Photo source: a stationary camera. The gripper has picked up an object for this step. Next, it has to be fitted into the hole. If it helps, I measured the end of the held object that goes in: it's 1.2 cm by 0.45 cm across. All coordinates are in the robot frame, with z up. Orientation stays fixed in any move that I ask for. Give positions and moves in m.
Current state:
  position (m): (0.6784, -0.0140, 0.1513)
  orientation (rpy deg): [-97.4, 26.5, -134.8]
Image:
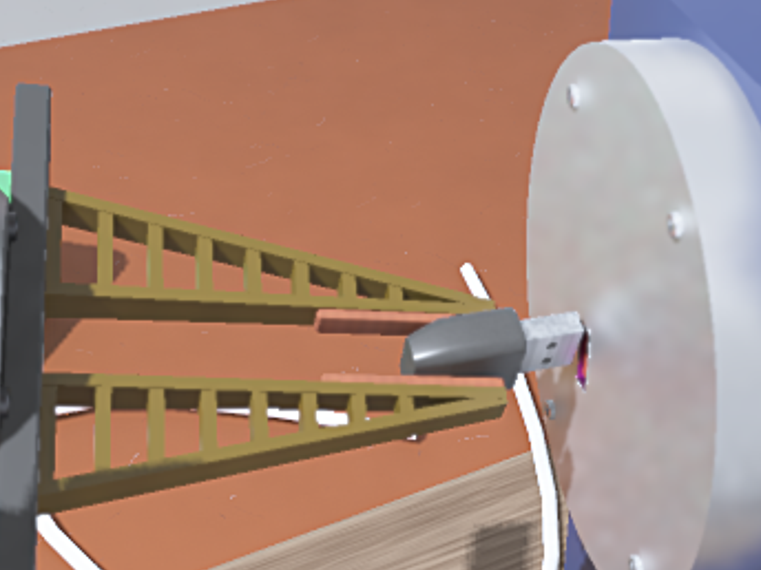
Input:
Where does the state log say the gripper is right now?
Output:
(0.6784, -0.0140, 0.1513)
